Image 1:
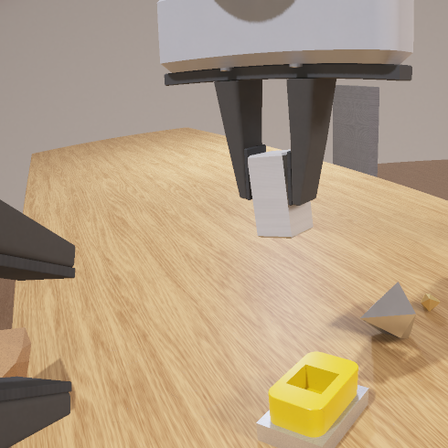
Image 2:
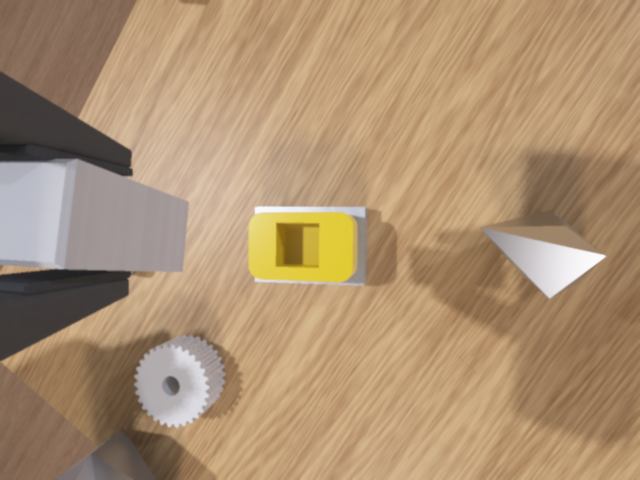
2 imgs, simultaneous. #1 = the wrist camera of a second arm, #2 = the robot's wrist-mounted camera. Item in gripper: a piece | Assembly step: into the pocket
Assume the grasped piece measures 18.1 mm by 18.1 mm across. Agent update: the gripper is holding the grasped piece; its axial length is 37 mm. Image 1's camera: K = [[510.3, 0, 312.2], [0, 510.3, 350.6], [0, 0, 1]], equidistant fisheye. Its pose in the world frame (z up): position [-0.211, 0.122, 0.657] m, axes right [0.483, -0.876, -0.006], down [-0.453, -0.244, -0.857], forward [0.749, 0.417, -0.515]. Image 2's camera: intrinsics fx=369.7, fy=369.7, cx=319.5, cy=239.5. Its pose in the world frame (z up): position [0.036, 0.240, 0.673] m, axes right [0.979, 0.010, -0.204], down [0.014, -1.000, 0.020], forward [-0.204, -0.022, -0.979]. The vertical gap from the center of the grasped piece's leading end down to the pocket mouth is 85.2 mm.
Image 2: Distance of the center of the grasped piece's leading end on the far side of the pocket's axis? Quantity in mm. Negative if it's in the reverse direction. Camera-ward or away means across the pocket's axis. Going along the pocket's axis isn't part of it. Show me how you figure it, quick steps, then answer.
Image 2: tip at (156, 235), pocket at (297, 245)
Image 1: tip at (285, 233), pocket at (312, 378)
Let g be the gap along the axis, d the offset away from image 2's camera, and s the offset downward in image 2
s ≈ -6.1 mm
In image 2 it looks 36.2 mm out along the axis: 0.27 g + 0.96 d + 0.06 s = 36.2
In image 1 it looks 64.7 mm out along the axis: 0.83 g - 0.51 d - 0.24 s = 64.7
Solving: g = 84.9 mm, d = 14.2 mm
Answer: 14.2

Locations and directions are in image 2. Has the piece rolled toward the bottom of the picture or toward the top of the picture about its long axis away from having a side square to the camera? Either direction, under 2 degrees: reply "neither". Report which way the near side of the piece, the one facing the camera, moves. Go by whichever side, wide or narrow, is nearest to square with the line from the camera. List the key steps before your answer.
Across its tip, its midline runs from (153, 266) to (159, 205)
Square to the camera, that would run from (149, 266) to (162, 205)
So it's rolled about 7° toward the top of the picture
Answer: Up

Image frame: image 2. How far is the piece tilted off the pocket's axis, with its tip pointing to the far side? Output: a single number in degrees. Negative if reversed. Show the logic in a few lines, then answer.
Tip at (156, 235)
30 mm back along its center line: (55, 217)
If it were straight, that would be at (51, 237)
The difference has a component of 4.3 px to the near side
At about 4.57 px/mm, that's 4.3 / 4.57 = 0.9 mm
Its back end leans asin(0.9 / 30) = 2° that way, so its tip points to the far side
Answer: 2

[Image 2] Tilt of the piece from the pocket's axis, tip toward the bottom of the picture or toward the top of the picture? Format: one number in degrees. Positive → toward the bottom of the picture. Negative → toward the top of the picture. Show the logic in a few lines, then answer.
Tip at (156, 235)
30 mm back along its center line: (55, 217)
If it were straight, that would be at (51, 237)
The difference has a component of 19.4 px toward the top of the picture
At about 5.49 px/mm, that's 19.4 / 5.49 = 3.5 mm
Its back end leans asin(3.5 / 30) = 7° that way, so its tip points toward the bottom of the picture
Answer: 7
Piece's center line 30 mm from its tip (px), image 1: (278, 167)
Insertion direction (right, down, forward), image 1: [0.01, 0.86, 0.51]
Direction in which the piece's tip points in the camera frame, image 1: [0.10, 0.89, 0.44]
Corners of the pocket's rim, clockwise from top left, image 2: (275, 222), (319, 222), (318, 268), (275, 266)
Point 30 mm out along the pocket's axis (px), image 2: (277, 247)
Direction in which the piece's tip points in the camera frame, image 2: [0.18, 0.10, 0.98]
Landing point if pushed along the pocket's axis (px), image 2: (267, 234)
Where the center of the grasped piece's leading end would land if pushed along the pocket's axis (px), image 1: (290, 390)
